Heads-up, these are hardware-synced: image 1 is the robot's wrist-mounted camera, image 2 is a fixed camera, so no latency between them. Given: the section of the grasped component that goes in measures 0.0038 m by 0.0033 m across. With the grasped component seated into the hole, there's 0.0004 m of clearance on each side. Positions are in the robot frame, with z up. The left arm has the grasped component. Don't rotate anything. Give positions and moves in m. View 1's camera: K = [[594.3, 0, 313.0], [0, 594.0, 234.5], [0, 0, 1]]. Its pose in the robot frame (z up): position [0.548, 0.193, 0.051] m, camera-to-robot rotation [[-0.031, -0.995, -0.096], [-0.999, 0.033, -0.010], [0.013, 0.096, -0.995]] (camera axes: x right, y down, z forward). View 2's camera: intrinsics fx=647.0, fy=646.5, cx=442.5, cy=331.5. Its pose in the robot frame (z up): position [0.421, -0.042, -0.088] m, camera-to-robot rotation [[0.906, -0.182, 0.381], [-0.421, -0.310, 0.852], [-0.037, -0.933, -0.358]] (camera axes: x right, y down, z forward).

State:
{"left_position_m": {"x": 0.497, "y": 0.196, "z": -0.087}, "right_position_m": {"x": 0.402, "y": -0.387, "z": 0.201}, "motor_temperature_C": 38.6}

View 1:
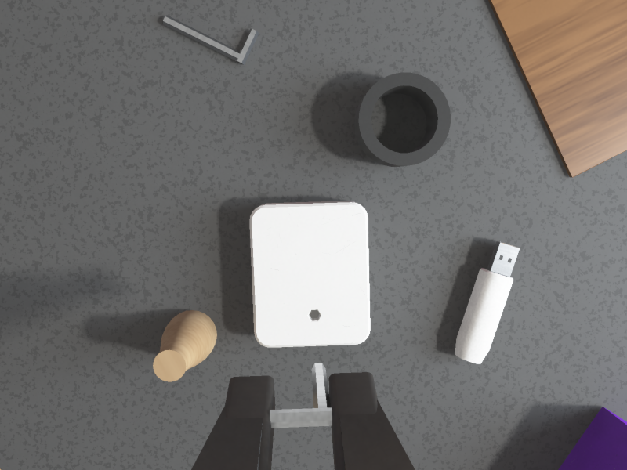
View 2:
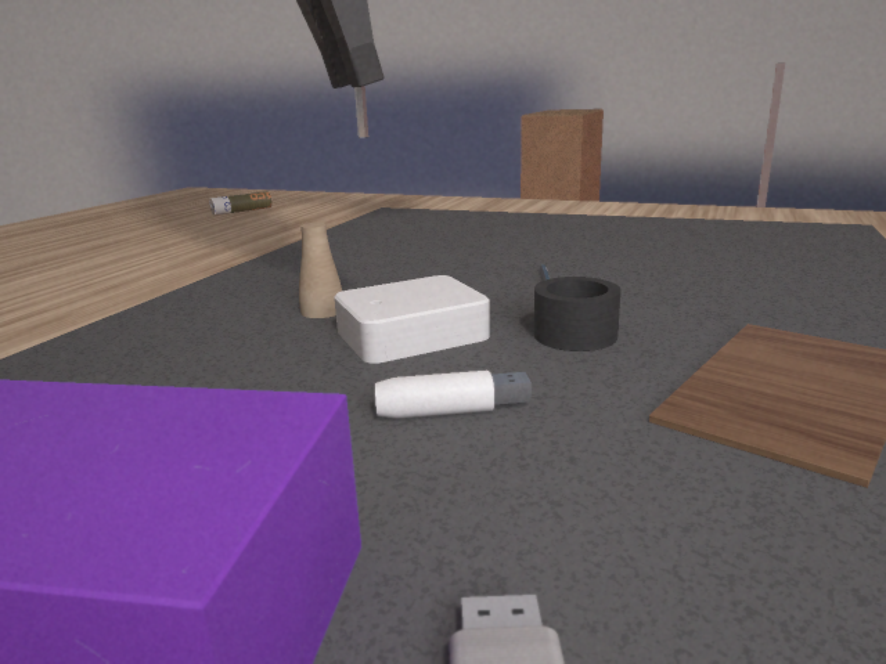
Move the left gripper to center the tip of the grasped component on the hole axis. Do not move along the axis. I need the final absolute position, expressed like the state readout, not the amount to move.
{"x": 0.497, "y": 0.196, "z": -0.087}
